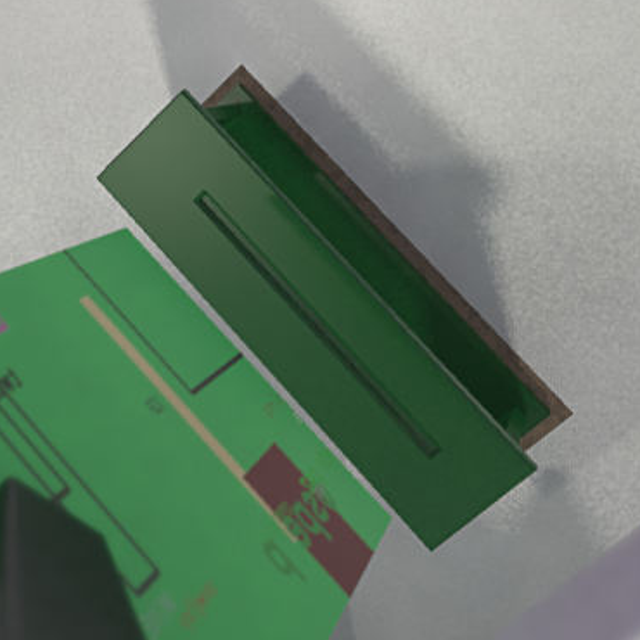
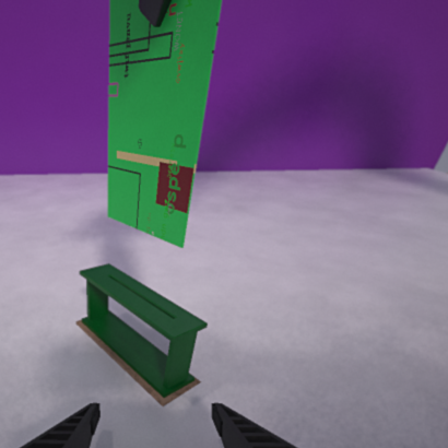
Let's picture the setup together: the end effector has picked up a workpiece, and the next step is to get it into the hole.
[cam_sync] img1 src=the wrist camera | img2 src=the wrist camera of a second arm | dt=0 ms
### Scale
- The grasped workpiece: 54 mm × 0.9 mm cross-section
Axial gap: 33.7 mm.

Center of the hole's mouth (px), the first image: [314, 321]
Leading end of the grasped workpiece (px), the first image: [253, 369]
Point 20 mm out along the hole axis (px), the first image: [284, 346]
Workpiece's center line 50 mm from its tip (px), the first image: [132, 471]
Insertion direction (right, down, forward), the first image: [0.40, -0.09, 0.91]
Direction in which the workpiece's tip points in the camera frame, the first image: [0.40, -0.09, 0.91]
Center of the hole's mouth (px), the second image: [138, 294]
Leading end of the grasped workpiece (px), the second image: [140, 230]
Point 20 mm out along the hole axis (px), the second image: [141, 258]
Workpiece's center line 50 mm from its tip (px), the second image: [150, 98]
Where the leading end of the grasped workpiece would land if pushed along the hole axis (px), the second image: [136, 294]
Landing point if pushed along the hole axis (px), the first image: [307, 324]

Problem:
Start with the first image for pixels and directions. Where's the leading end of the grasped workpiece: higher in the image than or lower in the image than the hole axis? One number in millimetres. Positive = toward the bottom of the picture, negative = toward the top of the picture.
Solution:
0.6

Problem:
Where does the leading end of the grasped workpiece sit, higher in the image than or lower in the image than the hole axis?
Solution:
Lower

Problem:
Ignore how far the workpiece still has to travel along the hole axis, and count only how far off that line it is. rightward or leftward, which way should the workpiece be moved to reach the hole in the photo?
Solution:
rightward

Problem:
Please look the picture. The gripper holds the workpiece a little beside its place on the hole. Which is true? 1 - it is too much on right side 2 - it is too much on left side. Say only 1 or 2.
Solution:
2

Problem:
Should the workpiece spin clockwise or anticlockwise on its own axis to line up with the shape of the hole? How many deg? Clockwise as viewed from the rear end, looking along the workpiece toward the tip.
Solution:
Clockwise, 0.7°

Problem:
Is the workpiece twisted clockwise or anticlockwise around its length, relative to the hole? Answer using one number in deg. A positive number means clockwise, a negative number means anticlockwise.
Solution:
-0.7
